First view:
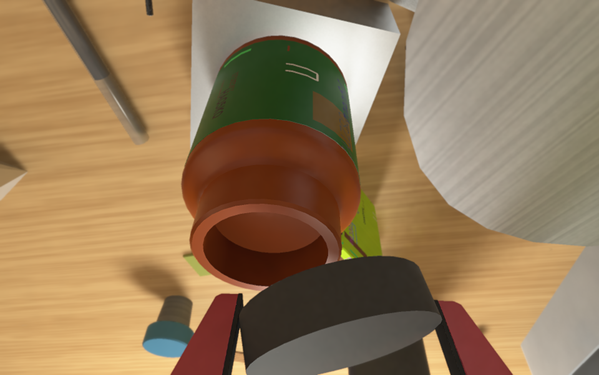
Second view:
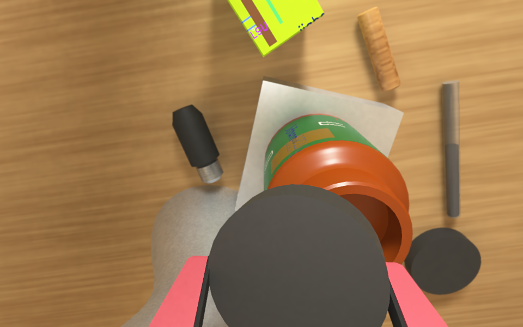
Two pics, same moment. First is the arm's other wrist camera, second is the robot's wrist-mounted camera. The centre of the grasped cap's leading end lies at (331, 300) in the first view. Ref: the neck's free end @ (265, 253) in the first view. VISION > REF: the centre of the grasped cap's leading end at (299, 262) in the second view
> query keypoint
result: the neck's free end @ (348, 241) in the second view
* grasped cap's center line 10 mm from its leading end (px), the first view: (342, 339)
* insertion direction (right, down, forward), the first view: [0.02, -0.70, 0.71]
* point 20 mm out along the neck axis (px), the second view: (366, 281)
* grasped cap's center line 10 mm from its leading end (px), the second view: (294, 279)
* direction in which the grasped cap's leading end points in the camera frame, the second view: [0.25, -0.16, 0.95]
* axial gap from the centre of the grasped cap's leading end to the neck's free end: 13.4 mm
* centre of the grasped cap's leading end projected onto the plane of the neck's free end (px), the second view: (295, 238)
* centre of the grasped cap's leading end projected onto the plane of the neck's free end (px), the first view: (329, 257)
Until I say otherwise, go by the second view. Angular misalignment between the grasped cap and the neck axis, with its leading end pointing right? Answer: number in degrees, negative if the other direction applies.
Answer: 10.6
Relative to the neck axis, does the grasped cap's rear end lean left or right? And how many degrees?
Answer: left, 10.6°
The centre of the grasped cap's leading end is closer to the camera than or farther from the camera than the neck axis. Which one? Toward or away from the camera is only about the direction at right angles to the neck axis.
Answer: closer
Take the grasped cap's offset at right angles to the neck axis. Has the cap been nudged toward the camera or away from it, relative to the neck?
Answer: Toward it
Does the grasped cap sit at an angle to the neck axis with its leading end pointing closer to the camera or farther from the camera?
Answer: farther
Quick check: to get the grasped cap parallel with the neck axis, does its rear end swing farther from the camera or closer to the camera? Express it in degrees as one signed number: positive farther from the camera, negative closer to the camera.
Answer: 13.3
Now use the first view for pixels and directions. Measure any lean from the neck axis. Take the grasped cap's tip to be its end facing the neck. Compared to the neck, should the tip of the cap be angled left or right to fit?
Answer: Right.
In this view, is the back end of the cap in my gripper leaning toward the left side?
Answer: No
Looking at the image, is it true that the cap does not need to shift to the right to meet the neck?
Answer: Yes
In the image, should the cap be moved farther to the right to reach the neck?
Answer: No
